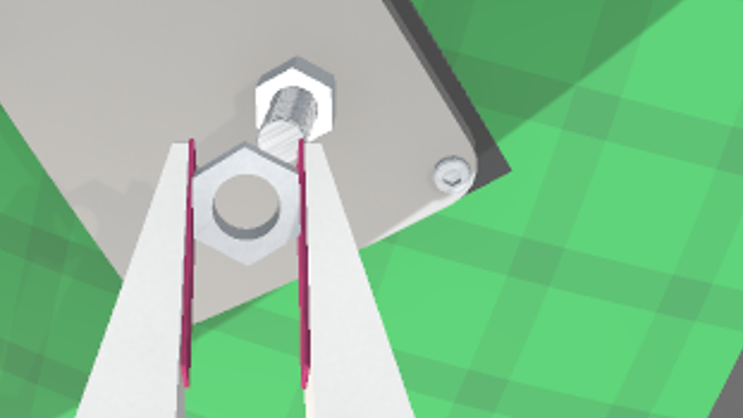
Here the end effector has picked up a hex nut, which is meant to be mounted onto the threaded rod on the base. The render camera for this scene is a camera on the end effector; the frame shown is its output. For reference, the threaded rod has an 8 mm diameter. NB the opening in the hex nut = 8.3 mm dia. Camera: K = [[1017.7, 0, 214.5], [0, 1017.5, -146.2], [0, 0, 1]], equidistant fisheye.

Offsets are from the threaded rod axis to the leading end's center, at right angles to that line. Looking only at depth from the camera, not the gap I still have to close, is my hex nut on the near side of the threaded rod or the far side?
It's on the near side.
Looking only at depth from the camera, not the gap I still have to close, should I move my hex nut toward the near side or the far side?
Toward the far side.
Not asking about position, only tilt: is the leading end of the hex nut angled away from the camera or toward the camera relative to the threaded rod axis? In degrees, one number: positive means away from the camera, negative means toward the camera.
19
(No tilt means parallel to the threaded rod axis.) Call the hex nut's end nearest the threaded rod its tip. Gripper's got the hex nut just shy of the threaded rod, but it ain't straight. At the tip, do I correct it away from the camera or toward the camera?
Toward
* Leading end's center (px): (246, 197)
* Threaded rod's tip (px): (281, 142)
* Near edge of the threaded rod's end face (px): (289, 121)
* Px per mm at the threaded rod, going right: 6.4
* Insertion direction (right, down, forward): [0.21, -0.12, 0.97]
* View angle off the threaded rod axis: 25°
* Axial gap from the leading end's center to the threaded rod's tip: 30 mm
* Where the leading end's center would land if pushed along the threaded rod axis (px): (281, 112)
